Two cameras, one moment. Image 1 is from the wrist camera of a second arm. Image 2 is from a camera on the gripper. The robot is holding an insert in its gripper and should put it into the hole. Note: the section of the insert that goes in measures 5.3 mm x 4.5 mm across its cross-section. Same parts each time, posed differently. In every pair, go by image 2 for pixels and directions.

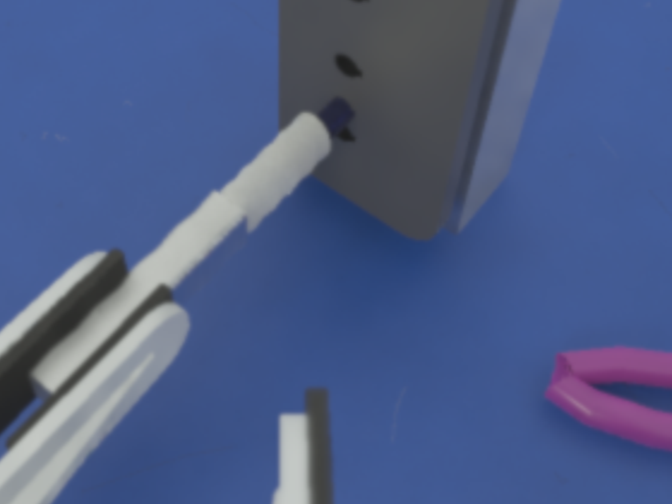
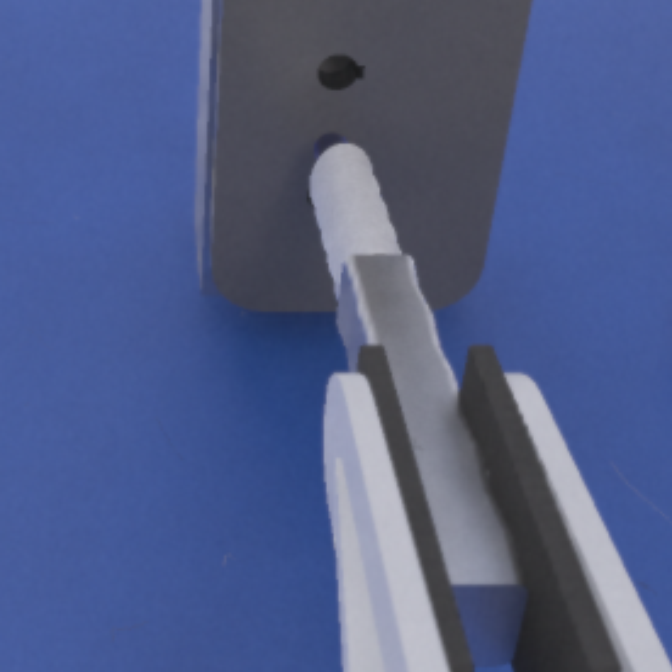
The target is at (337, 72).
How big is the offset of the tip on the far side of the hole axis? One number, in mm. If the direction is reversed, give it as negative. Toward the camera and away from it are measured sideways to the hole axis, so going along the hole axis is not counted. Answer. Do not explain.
10.2
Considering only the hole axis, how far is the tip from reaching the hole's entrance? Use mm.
0.2 mm

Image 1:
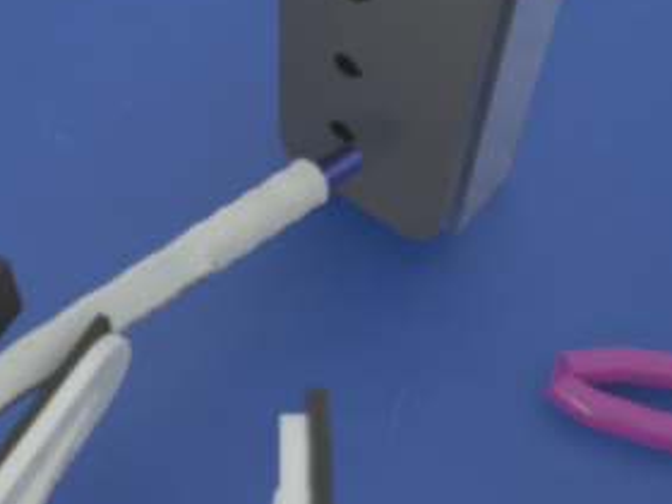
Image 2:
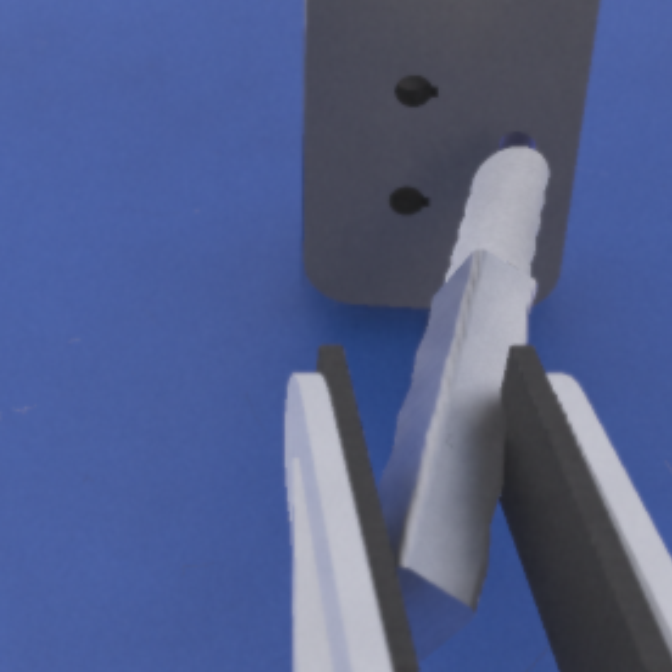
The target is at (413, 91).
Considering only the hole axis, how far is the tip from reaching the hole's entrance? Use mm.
14.6 mm

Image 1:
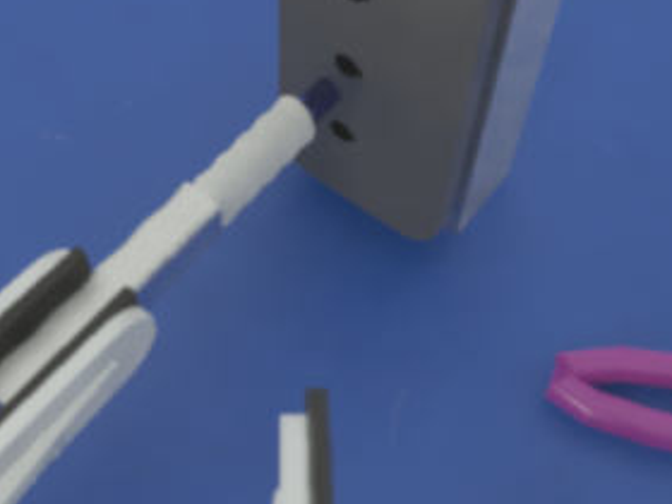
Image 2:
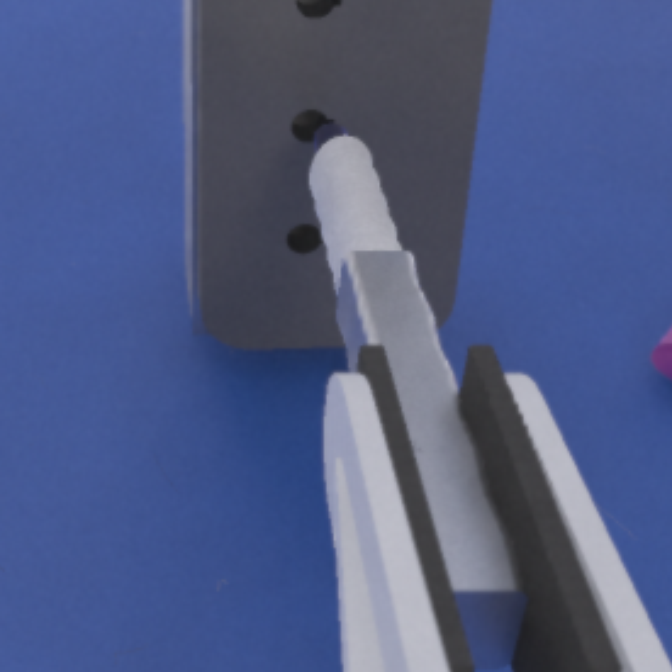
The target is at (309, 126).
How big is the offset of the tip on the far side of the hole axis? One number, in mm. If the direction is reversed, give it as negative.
-1.6
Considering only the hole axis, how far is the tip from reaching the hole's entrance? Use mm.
7.0 mm

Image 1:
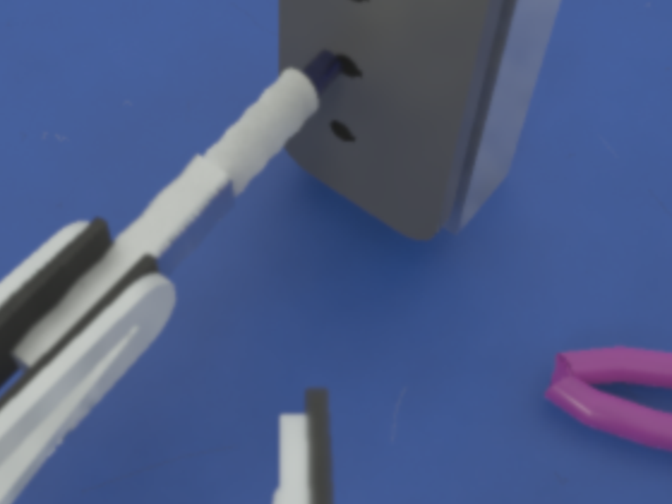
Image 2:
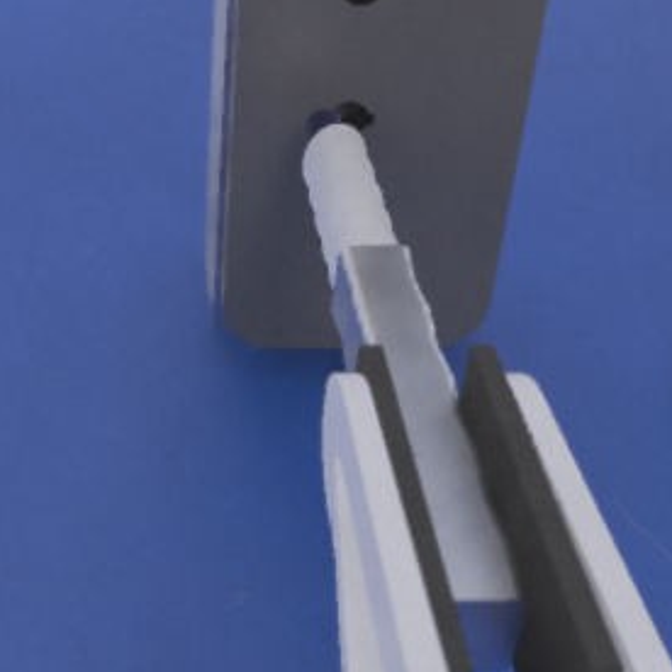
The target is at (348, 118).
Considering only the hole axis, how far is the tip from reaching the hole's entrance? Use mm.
0.3 mm
